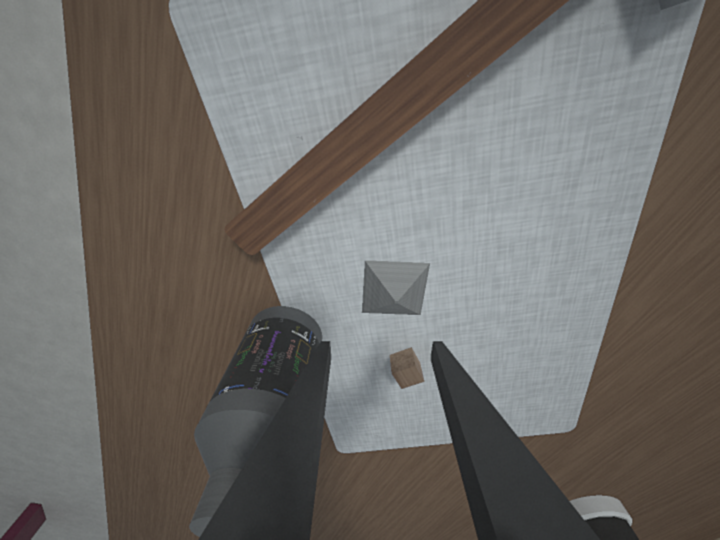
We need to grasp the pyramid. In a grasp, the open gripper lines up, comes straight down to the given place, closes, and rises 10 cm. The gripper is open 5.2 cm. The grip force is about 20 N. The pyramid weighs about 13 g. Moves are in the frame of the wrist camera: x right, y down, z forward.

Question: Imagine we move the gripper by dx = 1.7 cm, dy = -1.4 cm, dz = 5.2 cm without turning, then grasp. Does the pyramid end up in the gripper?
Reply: No.
